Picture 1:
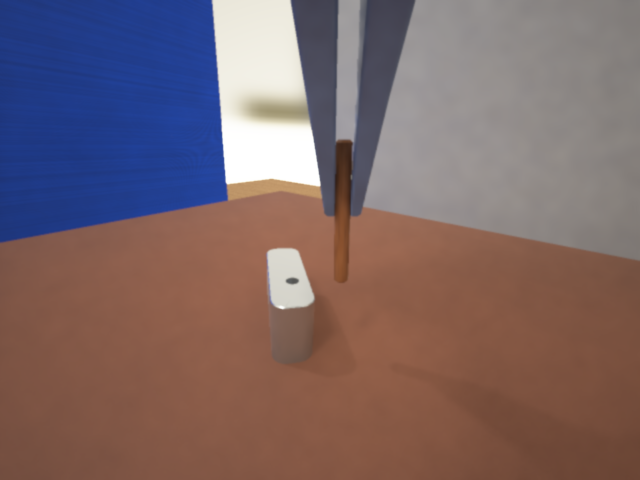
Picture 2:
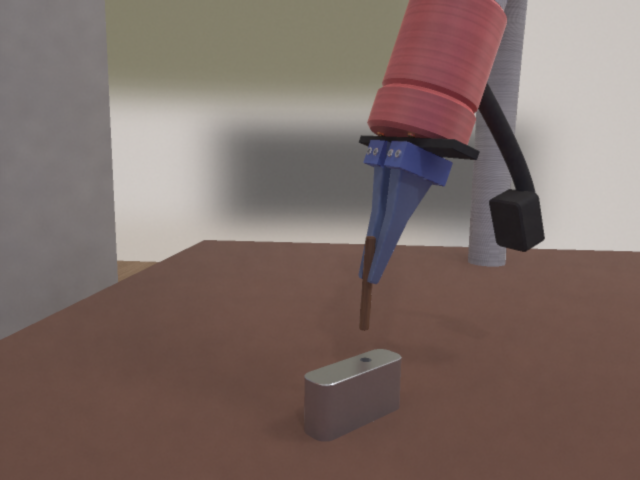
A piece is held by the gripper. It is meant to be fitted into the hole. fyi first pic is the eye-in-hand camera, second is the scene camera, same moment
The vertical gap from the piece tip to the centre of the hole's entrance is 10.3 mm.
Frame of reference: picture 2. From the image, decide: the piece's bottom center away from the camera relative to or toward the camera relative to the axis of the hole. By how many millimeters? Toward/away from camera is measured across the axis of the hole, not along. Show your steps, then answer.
Picture 2: bottom at (363, 329), hole at (365, 359)
Picture 1: bottom at (340, 280), hole at (292, 280)
Let g be the gap along the axis, d the offset away from picture 2's camera, and s the offset to the right in picture 2
s ≈ -1.7 mm
In picture 2 it looks 20.6 mm out along the axis: 0.93 g + 0.36 d = 20.6
In picture 1 it looks 24.0 mm across the axis (right is positive): 0.76 d - 0.65 s = 24.0
Solving: g = 10.5 mm, d = 30.1 mm
So: away, 30.1 mm

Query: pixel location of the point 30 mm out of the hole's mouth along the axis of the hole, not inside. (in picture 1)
(292, 230)

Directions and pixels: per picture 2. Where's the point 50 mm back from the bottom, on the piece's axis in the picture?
(369, 259)

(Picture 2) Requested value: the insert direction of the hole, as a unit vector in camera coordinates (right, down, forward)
[-0.01, 0.99, 0.15]

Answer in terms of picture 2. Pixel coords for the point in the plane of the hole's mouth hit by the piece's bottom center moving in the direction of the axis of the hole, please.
(363, 343)

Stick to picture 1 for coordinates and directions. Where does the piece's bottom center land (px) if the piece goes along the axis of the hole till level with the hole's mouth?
(339, 298)

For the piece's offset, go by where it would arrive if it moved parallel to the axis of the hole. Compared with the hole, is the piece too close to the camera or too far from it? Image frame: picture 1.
Too close

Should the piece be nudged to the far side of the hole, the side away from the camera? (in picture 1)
Yes

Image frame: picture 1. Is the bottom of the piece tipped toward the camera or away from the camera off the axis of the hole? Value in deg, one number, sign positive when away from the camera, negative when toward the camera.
1
